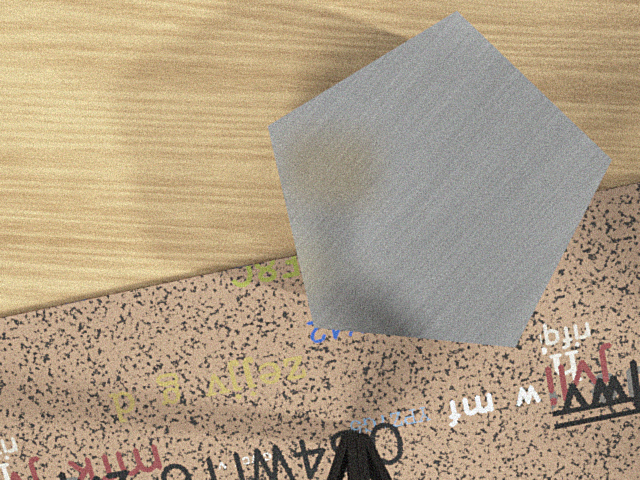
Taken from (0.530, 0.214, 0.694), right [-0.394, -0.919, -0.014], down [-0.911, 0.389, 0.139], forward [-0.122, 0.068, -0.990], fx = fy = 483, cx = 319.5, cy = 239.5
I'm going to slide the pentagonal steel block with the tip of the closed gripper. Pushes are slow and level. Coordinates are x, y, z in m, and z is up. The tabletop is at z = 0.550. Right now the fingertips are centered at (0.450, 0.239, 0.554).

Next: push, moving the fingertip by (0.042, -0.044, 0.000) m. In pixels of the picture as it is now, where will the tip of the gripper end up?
(439, 266)

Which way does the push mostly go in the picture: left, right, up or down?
up

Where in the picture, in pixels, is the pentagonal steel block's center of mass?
(420, 195)

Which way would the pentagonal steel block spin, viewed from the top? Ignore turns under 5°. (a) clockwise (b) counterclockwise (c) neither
b

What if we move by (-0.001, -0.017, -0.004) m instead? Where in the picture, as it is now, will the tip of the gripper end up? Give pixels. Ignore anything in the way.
(404, 420)

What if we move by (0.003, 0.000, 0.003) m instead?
(351, 440)

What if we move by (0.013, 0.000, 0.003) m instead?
(338, 409)
